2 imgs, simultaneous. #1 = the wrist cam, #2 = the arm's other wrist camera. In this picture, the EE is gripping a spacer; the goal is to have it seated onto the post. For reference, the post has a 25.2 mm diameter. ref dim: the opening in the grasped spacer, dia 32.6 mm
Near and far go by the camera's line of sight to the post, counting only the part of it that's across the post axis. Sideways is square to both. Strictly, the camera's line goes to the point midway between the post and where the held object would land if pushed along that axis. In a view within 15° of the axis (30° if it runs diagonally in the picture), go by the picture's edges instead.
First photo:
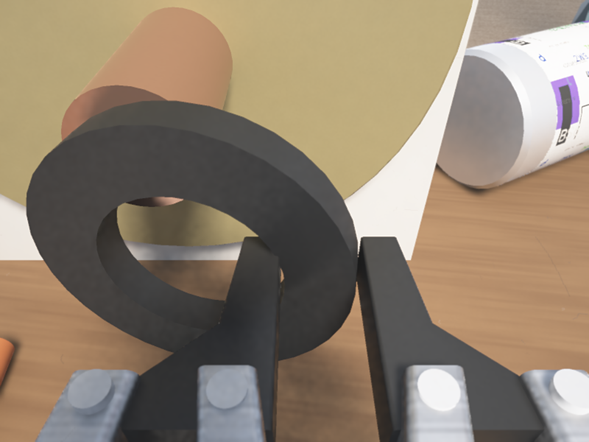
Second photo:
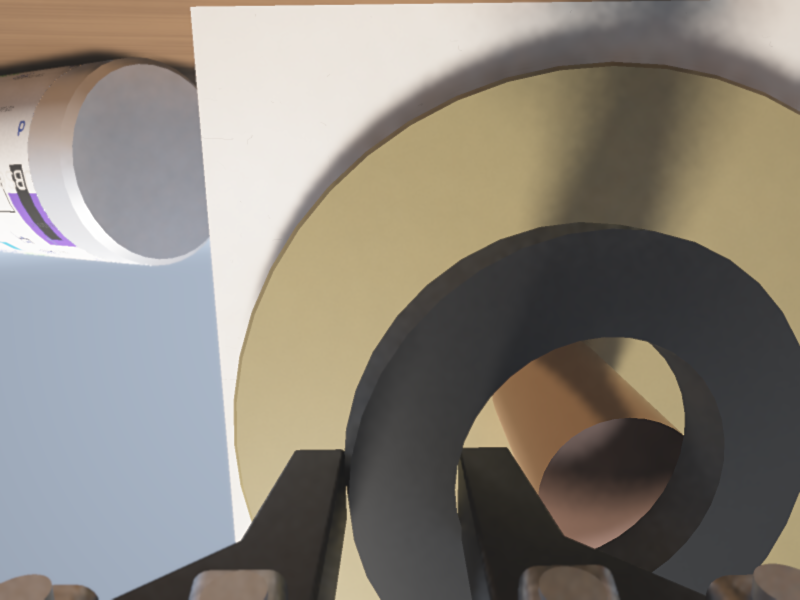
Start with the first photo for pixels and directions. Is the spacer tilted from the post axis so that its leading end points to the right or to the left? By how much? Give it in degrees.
Right, 9°
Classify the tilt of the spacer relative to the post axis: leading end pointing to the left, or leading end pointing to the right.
Right
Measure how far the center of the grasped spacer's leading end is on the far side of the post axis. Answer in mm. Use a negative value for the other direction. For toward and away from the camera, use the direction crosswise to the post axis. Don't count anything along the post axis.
7.2
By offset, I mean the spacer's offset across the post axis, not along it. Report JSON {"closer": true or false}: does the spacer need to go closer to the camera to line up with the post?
{"closer": true}
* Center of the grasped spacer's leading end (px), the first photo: [204, 243]
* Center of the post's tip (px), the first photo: [136, 152]
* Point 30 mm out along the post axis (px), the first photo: [70, 282]
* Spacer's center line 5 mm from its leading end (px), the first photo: [194, 263]
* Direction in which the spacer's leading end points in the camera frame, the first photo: [0.16, -0.65, 0.74]
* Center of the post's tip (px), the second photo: [623, 497]
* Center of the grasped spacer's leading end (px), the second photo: [566, 444]
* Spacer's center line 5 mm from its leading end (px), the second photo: [584, 464]
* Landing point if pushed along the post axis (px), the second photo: [547, 413]
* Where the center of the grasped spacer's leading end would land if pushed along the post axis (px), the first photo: [211, 209]
